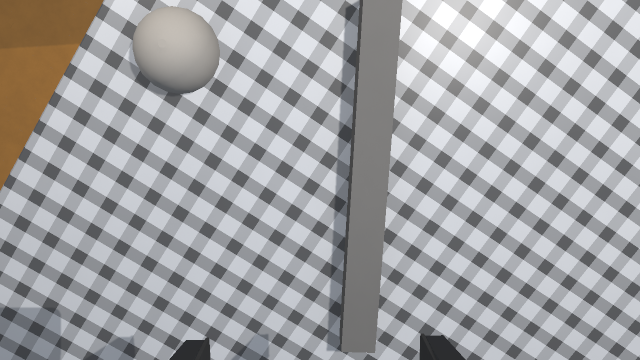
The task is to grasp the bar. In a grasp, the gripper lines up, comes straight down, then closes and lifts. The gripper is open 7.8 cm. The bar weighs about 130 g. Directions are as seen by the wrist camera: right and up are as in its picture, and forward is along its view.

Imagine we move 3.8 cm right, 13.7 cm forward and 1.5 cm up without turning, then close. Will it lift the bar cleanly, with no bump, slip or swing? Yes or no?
Yes

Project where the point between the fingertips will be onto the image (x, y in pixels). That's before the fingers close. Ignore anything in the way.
[369, 247]
